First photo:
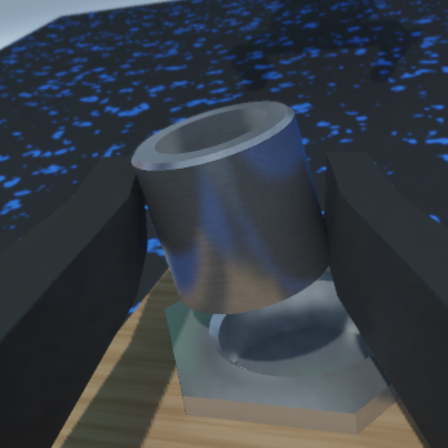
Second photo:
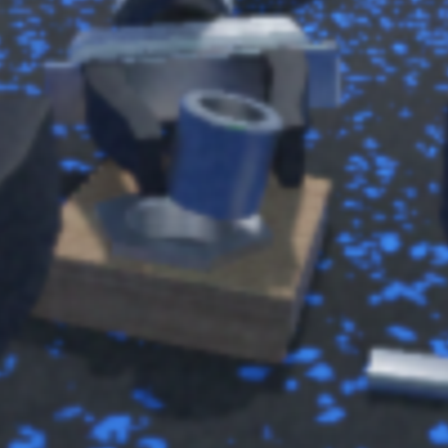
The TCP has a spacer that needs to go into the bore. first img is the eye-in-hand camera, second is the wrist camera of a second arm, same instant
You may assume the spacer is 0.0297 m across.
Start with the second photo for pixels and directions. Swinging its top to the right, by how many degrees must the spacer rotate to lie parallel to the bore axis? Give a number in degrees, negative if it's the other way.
-8

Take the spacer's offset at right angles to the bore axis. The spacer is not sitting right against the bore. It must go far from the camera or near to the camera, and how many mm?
Far from the camera, by 3.2 mm.

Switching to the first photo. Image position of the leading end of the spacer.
(254, 268)

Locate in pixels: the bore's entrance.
(301, 317)

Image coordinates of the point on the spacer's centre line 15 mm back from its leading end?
(231, 197)

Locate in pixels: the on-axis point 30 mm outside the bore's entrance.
(281, 167)

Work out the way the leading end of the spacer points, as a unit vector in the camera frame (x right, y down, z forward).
[0.28, 0.91, 0.31]

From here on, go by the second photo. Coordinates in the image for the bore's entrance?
(182, 219)

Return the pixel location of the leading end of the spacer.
(210, 197)

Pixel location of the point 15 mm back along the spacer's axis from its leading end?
(222, 150)

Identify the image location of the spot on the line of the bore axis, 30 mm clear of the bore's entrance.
(189, 124)

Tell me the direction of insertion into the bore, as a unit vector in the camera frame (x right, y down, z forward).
[-0.09, 0.95, 0.29]

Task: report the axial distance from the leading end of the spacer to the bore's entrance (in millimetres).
9.1

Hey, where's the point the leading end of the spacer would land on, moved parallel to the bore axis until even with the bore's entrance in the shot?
(208, 225)

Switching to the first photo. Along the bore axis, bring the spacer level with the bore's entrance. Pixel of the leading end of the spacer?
(260, 310)
